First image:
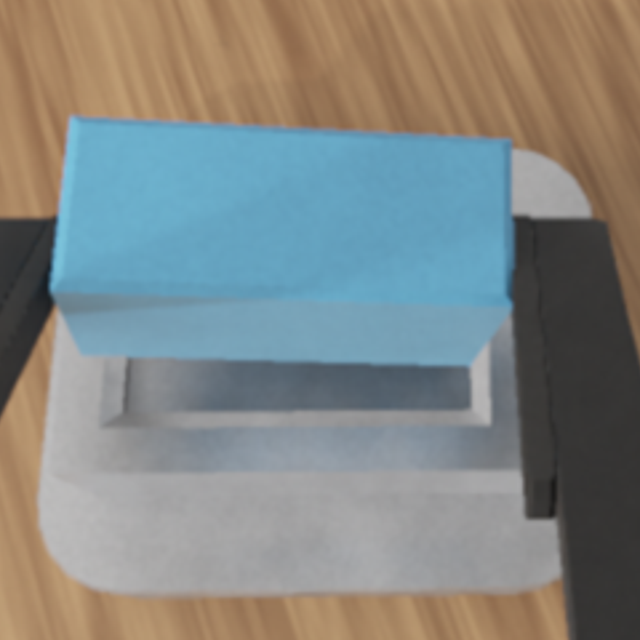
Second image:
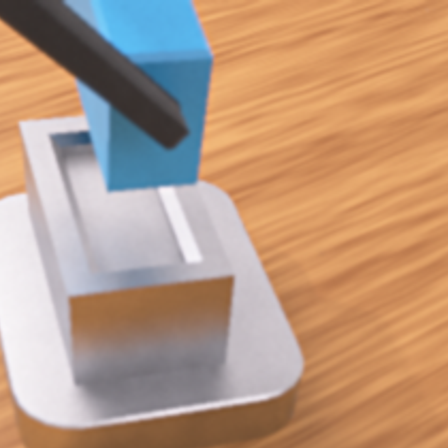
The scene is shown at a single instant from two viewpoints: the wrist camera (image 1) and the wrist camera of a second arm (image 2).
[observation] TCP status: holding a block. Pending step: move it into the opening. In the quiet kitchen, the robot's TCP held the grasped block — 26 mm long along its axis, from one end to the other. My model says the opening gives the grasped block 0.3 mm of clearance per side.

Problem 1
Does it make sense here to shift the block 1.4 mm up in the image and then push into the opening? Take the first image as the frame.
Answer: Not yet. That move goes the wrong way. Swing the block's top 8° left, pivoting on its leading end. Move the block 1.4 mm down in the image. Then guide it straight in.
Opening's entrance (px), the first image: (298, 336)
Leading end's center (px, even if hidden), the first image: (283, 287)
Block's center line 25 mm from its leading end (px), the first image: (292, 212)
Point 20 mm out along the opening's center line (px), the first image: (277, 292)
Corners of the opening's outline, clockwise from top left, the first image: (130, 268), (470, 266), (472, 406), (118, 409)
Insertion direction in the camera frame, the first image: [-0.02, 0.37, 0.93]
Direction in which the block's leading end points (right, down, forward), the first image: [-0.16, 0.38, 0.91]
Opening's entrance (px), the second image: (120, 193)
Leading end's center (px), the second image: (128, 114)
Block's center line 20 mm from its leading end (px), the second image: (132, 9)
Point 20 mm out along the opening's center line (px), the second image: (119, 94)
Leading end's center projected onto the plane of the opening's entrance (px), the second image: (128, 193)
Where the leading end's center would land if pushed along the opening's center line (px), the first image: (299, 323)
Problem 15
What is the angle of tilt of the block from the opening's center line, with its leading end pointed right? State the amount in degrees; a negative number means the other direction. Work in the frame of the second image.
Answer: -2
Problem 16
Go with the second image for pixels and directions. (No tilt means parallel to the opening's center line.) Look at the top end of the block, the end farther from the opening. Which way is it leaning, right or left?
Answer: Right
